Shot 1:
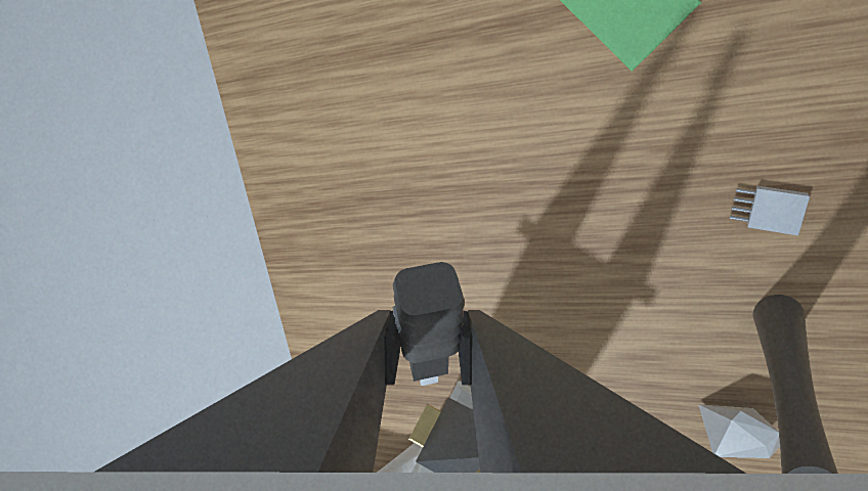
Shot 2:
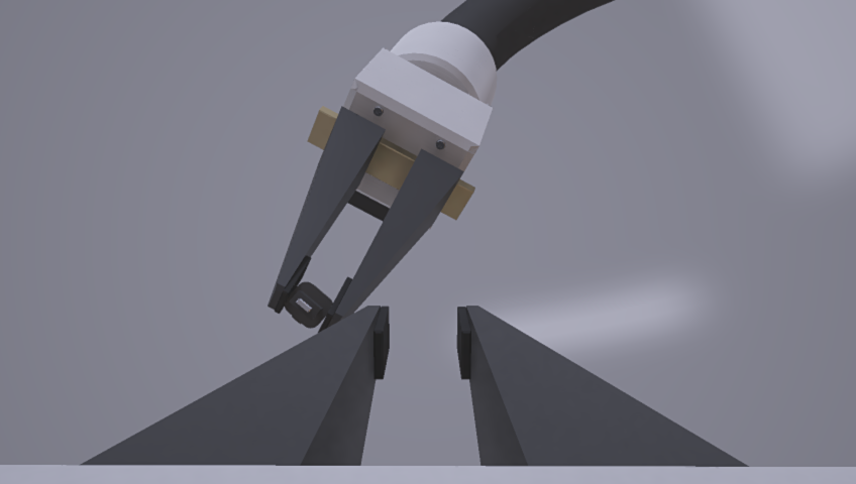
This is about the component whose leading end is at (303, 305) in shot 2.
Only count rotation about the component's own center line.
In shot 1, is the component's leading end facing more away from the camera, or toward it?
away
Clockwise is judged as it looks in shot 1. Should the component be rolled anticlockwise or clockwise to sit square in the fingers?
clockwise
